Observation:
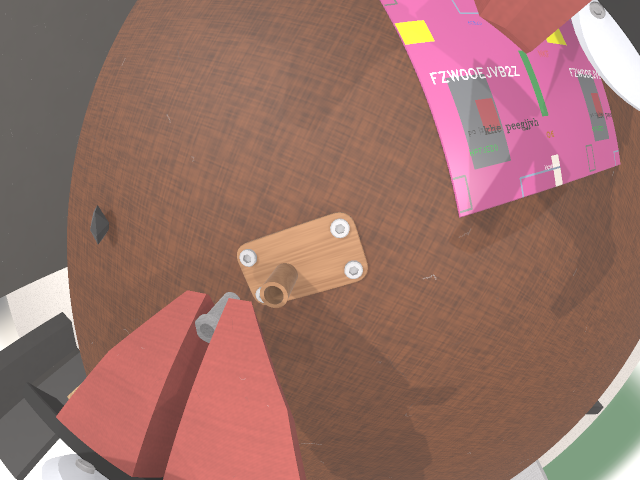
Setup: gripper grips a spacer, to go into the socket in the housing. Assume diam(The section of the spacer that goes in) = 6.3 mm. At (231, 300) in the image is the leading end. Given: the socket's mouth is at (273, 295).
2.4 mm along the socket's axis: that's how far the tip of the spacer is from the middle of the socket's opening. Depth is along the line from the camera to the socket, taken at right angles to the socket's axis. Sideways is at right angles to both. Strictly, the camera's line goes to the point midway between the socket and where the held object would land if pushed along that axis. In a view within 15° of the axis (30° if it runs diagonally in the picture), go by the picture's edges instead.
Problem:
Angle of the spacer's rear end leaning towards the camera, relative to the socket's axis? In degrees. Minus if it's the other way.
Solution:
-0.5
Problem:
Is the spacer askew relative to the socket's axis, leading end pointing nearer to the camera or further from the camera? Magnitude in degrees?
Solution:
Nearer, 0.5°
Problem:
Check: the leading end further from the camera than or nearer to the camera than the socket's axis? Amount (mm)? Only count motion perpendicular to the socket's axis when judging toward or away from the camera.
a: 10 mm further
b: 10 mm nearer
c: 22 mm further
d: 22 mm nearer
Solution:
a
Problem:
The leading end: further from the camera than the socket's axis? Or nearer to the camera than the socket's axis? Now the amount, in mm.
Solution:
Further, 10 mm
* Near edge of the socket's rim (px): (279, 288)
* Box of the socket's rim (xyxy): [263, 285, 283, 304]
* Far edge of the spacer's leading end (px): (227, 306)
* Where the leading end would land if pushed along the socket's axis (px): (234, 297)
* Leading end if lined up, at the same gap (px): (271, 298)
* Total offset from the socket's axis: 14 mm
